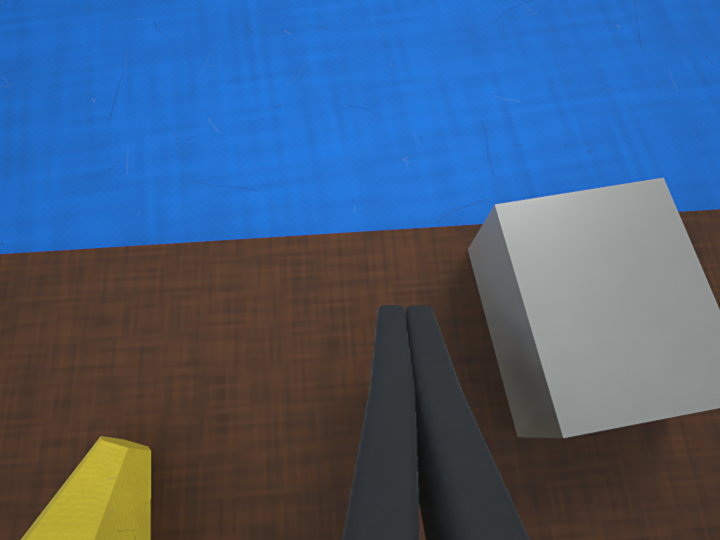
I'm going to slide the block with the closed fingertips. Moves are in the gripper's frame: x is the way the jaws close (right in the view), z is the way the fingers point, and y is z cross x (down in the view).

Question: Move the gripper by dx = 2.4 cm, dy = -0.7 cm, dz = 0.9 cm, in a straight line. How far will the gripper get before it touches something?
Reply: About 1.8 cm
